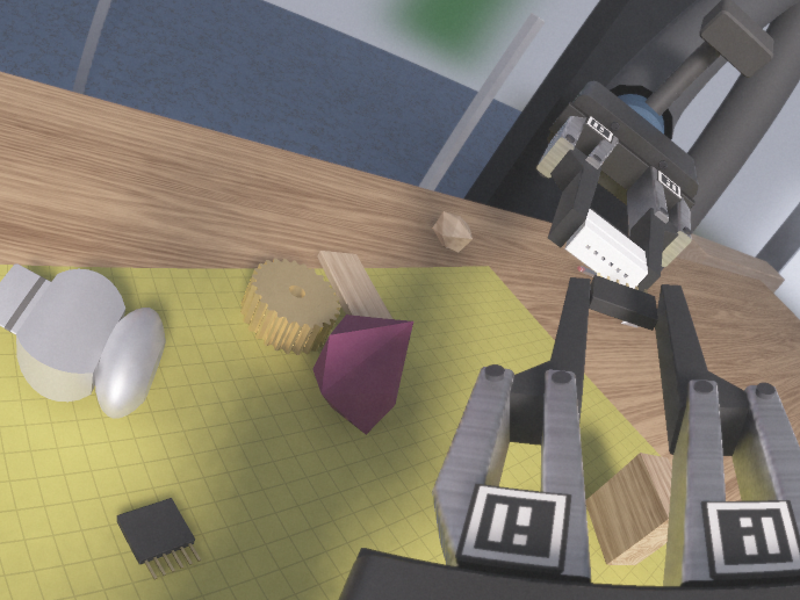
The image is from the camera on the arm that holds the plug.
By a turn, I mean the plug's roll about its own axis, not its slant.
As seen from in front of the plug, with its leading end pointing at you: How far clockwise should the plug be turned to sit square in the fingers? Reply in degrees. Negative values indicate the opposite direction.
16
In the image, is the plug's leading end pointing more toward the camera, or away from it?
Away
